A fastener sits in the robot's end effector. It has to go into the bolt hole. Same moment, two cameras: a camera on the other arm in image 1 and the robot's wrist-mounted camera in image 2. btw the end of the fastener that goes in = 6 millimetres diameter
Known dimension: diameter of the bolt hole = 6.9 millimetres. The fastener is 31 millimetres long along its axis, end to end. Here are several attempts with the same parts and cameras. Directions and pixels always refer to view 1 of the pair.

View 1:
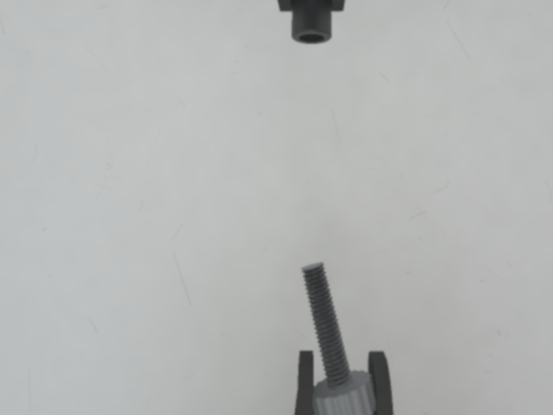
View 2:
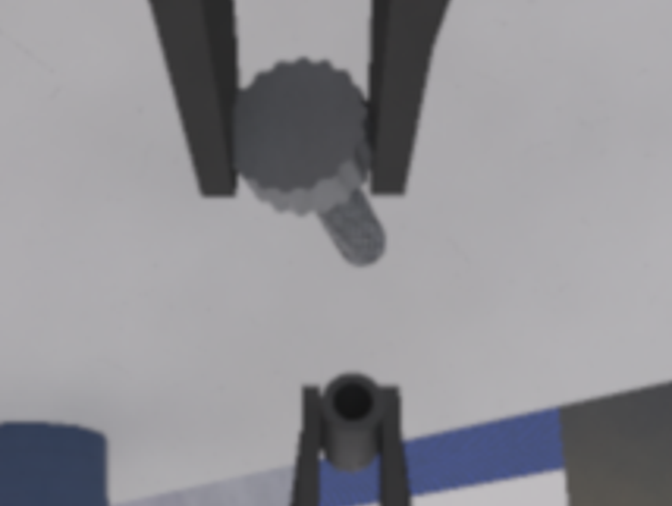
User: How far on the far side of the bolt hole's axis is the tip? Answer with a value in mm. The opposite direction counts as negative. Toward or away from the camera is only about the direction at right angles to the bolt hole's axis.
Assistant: -0.1

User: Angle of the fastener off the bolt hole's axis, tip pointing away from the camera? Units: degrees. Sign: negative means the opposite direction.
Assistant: 5

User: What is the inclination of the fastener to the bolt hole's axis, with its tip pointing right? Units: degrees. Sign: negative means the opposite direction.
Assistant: -14
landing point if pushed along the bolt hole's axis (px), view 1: (311, 38)

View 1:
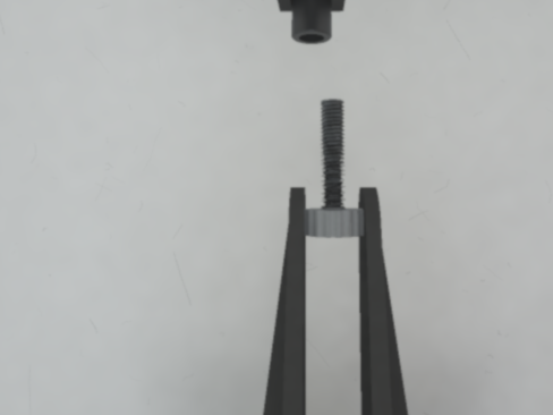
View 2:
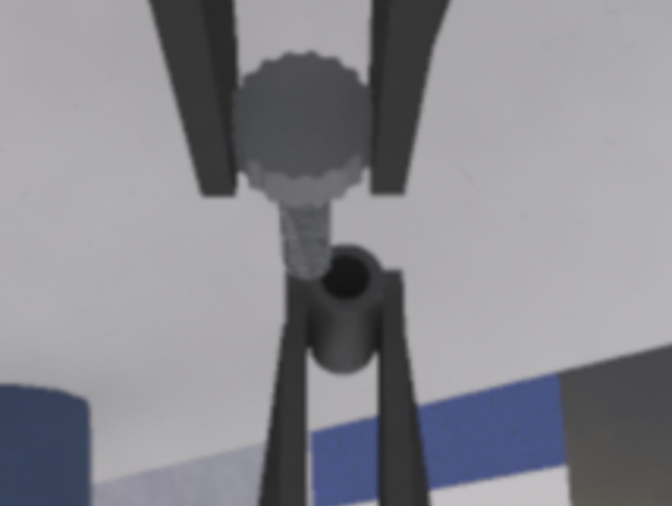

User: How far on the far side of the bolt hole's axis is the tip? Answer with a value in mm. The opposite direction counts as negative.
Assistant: -6.0

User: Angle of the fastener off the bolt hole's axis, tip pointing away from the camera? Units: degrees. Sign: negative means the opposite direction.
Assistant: 0

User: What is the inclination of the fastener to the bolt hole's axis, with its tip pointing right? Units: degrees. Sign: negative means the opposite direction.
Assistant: 0
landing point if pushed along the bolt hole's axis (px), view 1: (331, 30)

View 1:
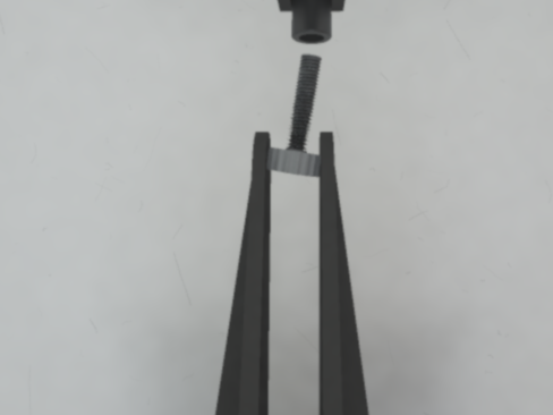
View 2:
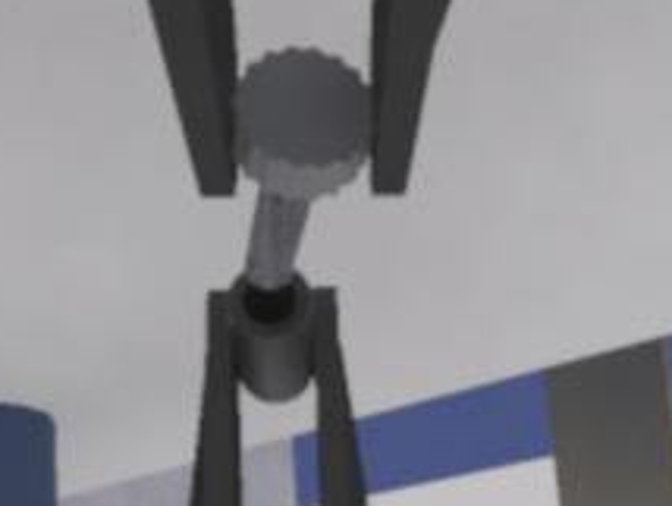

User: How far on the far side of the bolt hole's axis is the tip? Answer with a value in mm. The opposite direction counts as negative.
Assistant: 2.2

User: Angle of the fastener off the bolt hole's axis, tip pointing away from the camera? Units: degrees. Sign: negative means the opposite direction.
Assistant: -4

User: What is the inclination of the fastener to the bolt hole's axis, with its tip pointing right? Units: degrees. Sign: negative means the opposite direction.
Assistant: 9
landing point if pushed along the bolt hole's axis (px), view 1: (311, 40)

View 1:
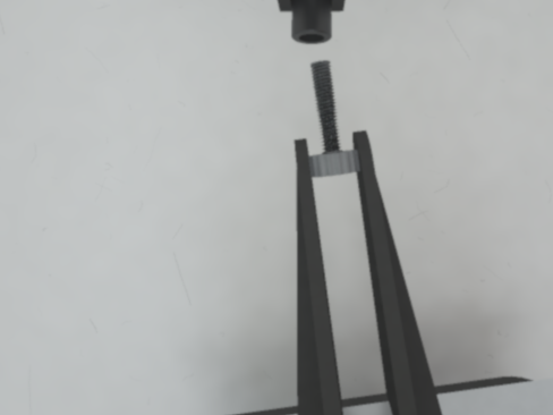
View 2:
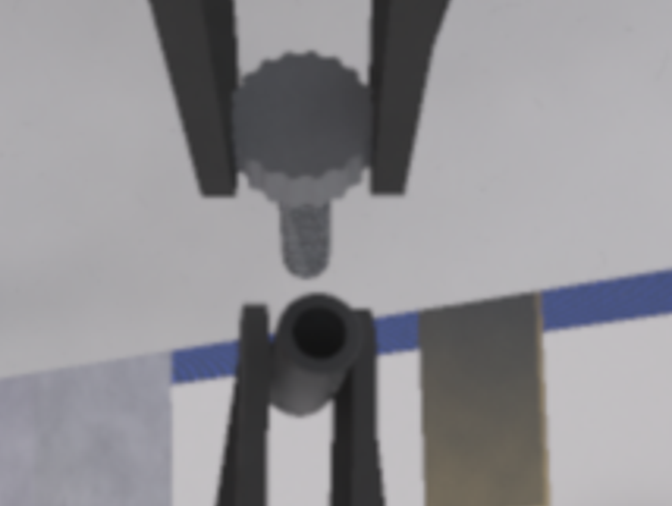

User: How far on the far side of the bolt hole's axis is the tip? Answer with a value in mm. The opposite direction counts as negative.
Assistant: 8.0

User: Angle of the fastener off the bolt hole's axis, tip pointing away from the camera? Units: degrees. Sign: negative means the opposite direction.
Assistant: -6

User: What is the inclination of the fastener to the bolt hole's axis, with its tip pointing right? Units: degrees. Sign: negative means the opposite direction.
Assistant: -8
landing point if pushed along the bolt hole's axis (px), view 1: (320, 47)
